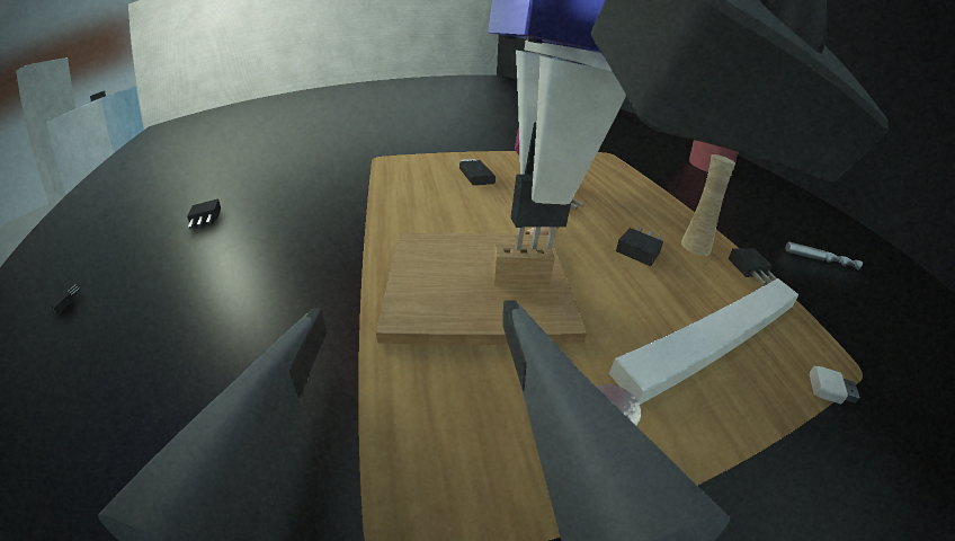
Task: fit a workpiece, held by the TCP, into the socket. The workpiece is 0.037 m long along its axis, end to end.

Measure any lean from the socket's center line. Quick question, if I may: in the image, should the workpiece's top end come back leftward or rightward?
It should come back 2.1° leftward.

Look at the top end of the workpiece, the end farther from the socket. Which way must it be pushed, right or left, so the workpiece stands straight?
Left

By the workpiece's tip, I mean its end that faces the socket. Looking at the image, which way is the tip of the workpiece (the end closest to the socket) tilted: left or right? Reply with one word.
left

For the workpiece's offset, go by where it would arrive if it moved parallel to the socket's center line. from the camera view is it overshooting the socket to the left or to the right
to the right

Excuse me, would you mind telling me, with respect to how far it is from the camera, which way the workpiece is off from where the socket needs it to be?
Too far from the camera

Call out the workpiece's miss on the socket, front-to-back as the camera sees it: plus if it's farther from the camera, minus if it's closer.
+3 mm

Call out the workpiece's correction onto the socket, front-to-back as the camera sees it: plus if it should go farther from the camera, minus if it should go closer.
-3 mm

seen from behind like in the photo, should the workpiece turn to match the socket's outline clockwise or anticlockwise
clockwise
